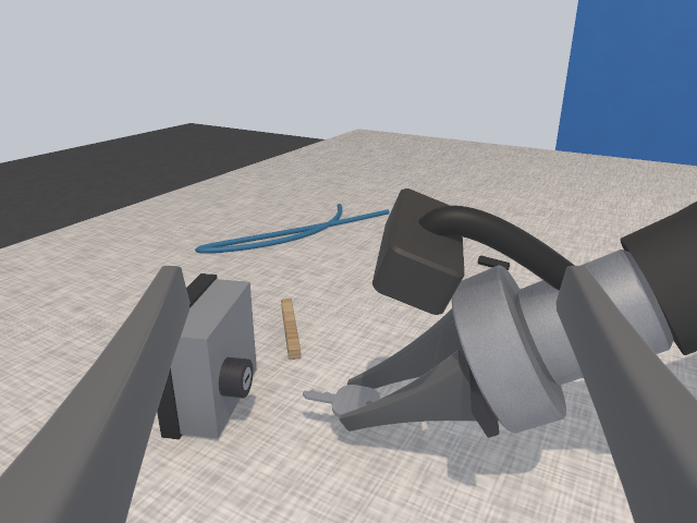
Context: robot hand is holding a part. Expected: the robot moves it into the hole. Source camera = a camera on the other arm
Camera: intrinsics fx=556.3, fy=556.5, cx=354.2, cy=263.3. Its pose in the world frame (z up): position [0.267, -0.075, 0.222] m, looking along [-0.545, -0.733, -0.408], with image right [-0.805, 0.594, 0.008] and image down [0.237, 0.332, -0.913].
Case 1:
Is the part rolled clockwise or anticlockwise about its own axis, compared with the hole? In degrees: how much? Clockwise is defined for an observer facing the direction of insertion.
Can't tell exactly from this view: somewhere between 23 degrees clockwise and 17 degrees anticlockwise. A closer look or another angle would help.

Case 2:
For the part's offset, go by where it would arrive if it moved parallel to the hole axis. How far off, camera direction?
9 mm too far from the camera.

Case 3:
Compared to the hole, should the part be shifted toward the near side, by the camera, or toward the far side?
Toward the near side, 9 mm.

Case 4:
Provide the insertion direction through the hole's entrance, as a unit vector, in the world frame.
[0.70, -0.71, 0.00]

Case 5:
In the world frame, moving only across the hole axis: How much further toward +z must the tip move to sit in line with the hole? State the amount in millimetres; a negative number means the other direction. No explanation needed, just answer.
9

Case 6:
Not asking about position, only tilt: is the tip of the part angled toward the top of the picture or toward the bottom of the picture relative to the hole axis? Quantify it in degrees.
up, 4 degrees

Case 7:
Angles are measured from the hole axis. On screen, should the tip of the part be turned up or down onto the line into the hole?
down

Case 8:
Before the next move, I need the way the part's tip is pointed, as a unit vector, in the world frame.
[0.61, -0.79, 0.00]

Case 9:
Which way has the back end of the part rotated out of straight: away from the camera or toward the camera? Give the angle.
Toward the camera, 5°

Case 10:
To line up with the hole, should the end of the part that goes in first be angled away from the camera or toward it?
toward
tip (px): (303,392)
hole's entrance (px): (247,378)
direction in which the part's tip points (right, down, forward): [-0.96, -0.12, 0.24]
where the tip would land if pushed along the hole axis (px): (250,387)
